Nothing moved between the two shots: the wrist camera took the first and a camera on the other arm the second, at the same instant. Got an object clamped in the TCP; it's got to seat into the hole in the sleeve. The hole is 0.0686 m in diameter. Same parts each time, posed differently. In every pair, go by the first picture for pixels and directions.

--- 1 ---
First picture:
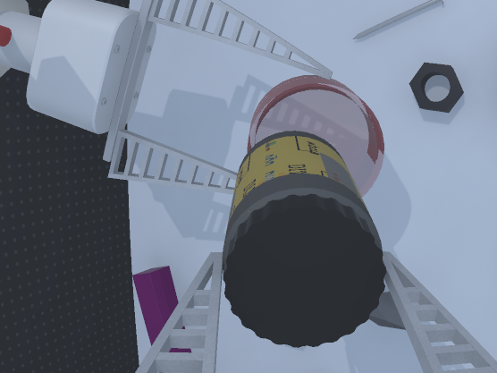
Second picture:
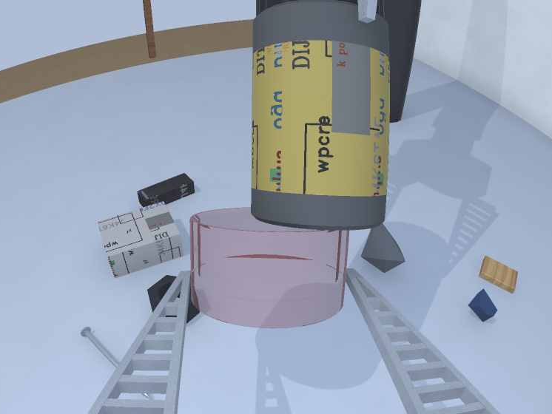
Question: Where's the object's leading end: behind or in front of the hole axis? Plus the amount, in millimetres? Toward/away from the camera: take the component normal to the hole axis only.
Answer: behind, 15.2 mm
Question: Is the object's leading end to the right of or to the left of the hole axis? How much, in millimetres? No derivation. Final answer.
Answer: left, 16.8 mm
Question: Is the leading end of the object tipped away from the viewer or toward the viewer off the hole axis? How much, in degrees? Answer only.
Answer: 0°
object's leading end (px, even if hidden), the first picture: [292, 184]
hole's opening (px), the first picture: [316, 152]
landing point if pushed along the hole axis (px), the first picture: [292, 184]

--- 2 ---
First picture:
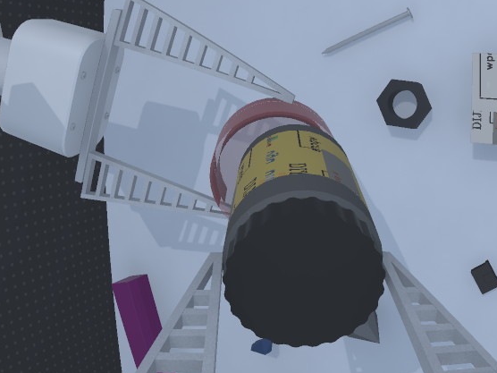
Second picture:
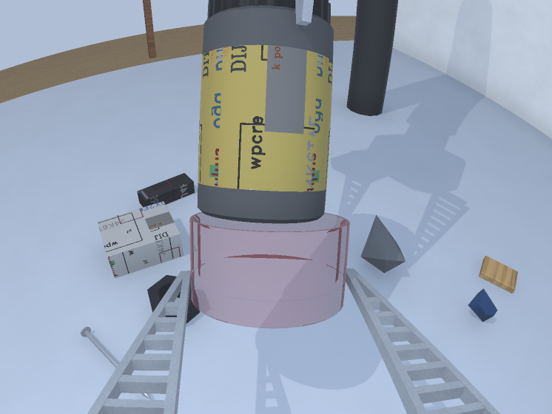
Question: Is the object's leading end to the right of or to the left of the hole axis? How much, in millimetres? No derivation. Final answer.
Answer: right, 9.3 mm
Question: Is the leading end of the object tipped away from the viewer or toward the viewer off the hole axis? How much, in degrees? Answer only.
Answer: toward, 1°
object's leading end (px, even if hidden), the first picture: [294, 177]
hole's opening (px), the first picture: [277, 178]
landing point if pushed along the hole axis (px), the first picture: [294, 176]

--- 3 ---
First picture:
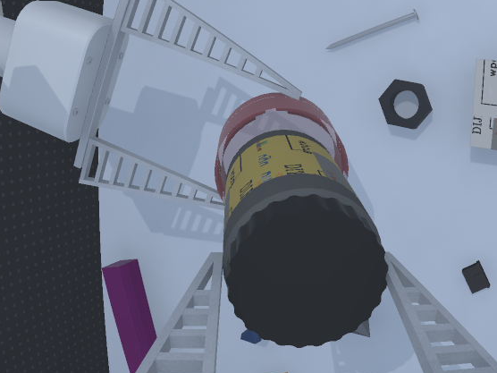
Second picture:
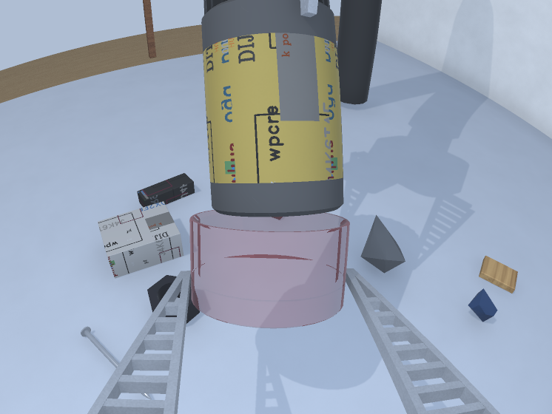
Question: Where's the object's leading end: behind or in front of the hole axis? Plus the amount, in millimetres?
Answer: behind, 4.0 mm
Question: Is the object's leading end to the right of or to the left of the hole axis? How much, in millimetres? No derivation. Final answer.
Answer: left, 0.9 mm
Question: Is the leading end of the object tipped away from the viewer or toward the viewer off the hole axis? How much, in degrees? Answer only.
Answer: away, 3°
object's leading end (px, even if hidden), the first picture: [282, 183]
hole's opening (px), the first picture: [282, 173]
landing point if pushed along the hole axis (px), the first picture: [281, 180]
